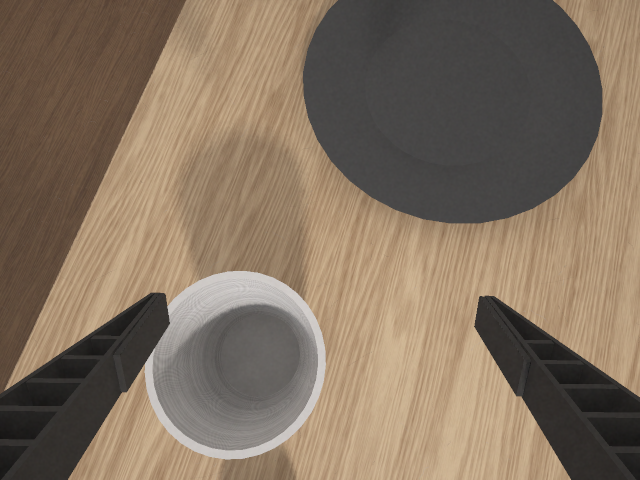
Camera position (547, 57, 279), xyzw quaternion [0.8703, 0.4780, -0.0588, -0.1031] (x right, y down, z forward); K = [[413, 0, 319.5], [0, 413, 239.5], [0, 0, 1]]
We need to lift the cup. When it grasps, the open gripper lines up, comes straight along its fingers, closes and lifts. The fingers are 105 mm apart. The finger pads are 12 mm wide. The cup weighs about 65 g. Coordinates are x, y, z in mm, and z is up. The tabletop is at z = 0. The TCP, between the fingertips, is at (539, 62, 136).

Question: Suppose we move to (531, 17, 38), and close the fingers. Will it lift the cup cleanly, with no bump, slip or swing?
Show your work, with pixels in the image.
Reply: Open fingertips: (153, 352) and (339, 354)
Their height above the table: 38 mm
Way in: clear.
The fingers overlap it by 59 mm from their tips.
Width at the pads: 73 mm
Once gripped, the pads press on it about 15° from head-on.
Weight: about 65 g
Center of mass: (251, 356)
The pads can hold that.
Answer: Yes.

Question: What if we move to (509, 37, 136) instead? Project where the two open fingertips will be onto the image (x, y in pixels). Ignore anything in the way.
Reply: (64, 274) and (365, 277)

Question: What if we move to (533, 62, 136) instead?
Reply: (159, 292) and (464, 295)

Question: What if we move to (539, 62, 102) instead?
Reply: (197, 314) and (446, 316)

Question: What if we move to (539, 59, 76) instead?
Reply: (208, 320) and (425, 322)

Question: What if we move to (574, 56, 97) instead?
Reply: (228, 394) and (481, 397)

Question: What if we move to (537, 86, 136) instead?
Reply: (225, 265) and (526, 268)

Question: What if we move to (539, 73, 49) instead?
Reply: (243, 309) and (434, 311)

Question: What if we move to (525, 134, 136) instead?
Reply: (324, 171) and (609, 173)
